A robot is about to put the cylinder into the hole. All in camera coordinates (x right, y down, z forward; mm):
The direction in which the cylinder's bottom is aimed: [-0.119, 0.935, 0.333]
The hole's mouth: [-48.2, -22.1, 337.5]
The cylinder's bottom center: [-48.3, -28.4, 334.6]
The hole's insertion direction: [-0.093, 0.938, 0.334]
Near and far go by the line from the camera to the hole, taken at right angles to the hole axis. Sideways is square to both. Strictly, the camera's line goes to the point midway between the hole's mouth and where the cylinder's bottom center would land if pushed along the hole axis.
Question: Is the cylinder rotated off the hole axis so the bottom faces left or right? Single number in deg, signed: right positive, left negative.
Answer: -1.5

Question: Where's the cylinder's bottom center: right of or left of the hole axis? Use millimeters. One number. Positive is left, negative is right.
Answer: 0.8

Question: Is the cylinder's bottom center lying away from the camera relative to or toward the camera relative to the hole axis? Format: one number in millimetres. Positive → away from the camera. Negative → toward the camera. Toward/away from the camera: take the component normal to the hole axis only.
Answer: -0.5
